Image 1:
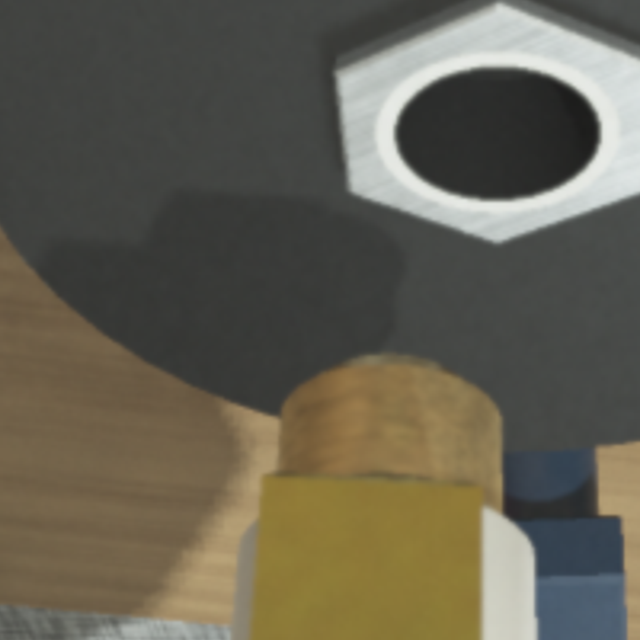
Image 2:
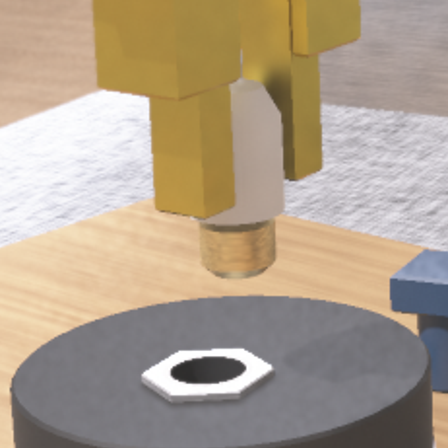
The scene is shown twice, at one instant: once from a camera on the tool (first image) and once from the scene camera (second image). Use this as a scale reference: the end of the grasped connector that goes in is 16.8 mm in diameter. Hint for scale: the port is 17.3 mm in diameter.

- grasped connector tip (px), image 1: (391, 395)
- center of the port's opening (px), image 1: (497, 136)
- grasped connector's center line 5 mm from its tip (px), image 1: (389, 452)
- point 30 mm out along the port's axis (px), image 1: (498, 449)
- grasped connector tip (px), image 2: (239, 270)
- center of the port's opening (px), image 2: (208, 370)
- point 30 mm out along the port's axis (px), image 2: (201, 243)
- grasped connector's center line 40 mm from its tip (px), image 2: (230, 95)
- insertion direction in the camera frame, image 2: [0.01, 0.97, 0.24]
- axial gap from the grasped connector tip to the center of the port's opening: 24.0 mm
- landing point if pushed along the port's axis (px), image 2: (243, 372)
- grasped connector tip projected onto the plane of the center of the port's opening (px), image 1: (400, 153)

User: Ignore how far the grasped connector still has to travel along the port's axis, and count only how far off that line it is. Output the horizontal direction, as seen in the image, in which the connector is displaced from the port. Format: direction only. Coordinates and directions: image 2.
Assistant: right

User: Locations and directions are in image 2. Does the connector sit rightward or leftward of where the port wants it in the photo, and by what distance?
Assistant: Rightward, 8.0 mm

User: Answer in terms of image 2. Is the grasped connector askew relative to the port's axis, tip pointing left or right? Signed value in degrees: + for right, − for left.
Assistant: 0

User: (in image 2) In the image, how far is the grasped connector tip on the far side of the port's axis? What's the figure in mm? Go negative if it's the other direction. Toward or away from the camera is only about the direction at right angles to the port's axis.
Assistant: -2.7

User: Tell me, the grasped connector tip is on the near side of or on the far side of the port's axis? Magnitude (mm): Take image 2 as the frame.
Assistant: near side, 2.7 mm
